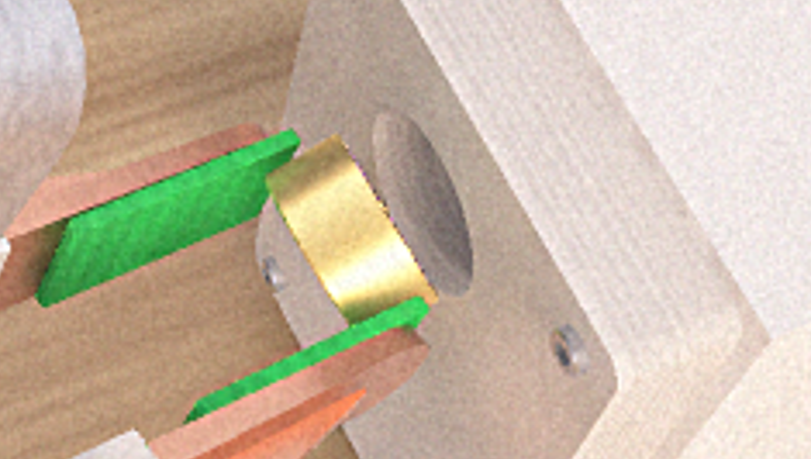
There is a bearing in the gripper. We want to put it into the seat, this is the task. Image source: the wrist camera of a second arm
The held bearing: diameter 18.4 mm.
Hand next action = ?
Tilt the bearing's back end 9.0° toward the top of the picture and 19.7° nearer to the camera, pivoting on its leading end. Then slide it straight in.

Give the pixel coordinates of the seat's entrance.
(421, 202)

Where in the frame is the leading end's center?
(388, 215)

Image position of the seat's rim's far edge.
(391, 215)

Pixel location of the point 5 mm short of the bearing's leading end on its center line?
(342, 243)

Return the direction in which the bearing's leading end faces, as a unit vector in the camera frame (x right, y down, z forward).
[0.84, -0.51, -0.16]

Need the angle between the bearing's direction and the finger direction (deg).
38.9°

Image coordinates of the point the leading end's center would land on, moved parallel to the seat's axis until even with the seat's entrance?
(421, 202)

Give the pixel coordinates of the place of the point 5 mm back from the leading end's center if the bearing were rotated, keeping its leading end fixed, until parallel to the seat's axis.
(340, 234)
